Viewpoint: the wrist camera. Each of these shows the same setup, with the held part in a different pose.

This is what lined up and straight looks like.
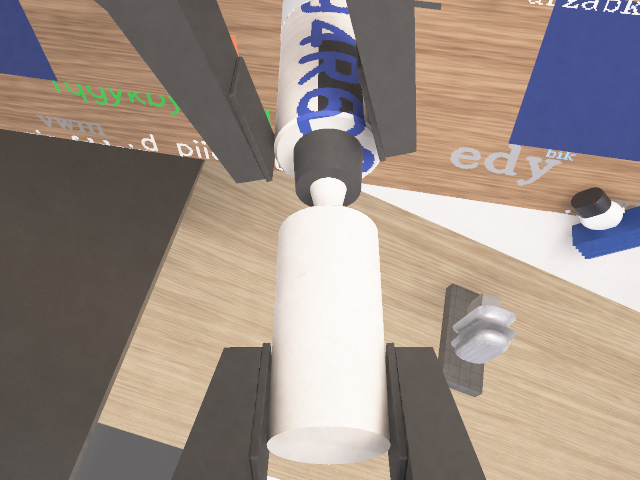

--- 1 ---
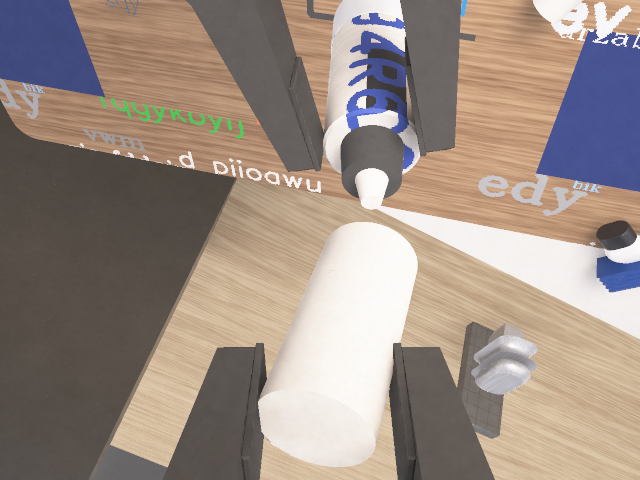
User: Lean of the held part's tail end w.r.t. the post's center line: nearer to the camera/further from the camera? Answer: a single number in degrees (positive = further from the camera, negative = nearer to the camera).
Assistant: -12
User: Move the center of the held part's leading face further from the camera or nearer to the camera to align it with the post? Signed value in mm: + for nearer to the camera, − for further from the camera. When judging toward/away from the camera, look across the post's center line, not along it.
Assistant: -0.1
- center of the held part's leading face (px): [370, 259]
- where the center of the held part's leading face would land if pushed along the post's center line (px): [371, 202]
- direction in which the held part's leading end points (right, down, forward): [0.27, -0.62, 0.74]

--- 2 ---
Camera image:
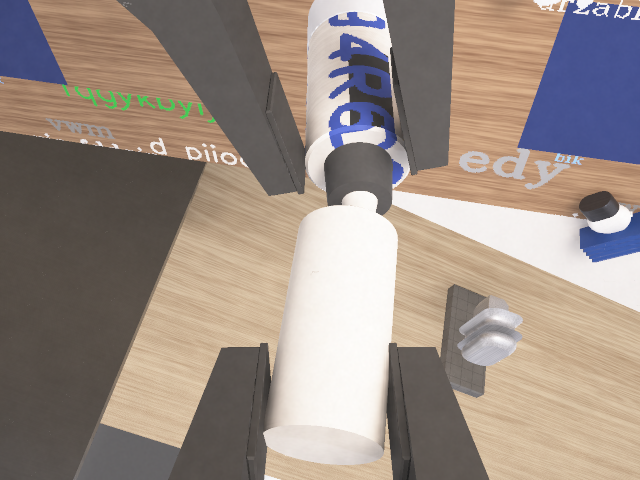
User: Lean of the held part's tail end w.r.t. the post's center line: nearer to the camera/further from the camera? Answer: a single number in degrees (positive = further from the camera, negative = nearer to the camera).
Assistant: 0
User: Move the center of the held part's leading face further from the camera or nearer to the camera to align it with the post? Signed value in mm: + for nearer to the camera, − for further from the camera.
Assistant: -2.9
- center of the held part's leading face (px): [348, 235]
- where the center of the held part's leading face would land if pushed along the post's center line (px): [347, 218]
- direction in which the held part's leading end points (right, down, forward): [0.12, -0.81, 0.57]

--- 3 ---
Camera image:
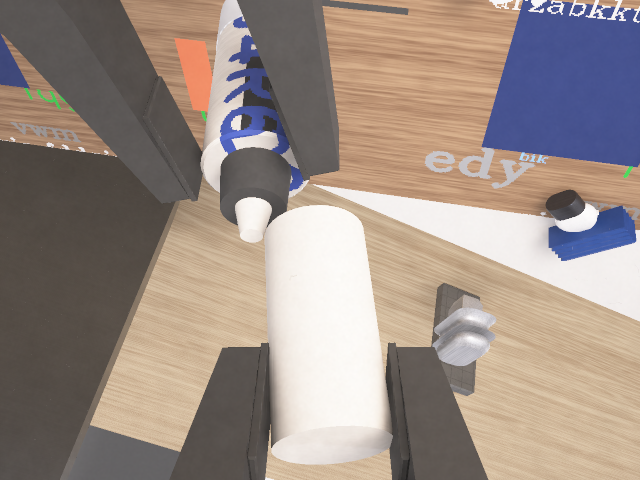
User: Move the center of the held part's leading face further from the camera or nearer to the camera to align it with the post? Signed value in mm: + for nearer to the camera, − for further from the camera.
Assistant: -1.9
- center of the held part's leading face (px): [314, 234]
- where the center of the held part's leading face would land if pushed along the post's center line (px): [314, 231]
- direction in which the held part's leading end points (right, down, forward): [-0.08, -0.81, 0.57]
